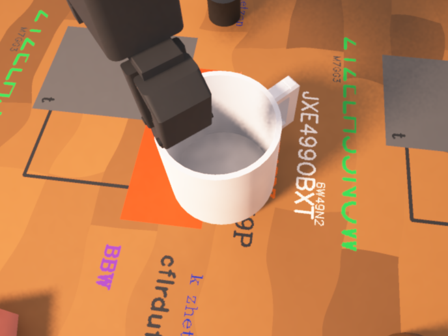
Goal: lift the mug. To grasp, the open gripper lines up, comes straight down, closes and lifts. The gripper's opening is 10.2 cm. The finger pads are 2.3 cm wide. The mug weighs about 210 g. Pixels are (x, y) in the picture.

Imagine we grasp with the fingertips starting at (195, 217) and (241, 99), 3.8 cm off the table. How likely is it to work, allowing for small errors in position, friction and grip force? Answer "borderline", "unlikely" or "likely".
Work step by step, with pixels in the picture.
Way in: clear.
The fingers overlap it by 4.2 cm from their tips.
Width at the pads: 8.2 cm
Once gripped, the pads press on it head-on.
Weight: about 210 g
Center of mass: (227, 151), 0.4 cm horizontally from the middle of where it's gripped
The pads can hold that.
Answer: likely
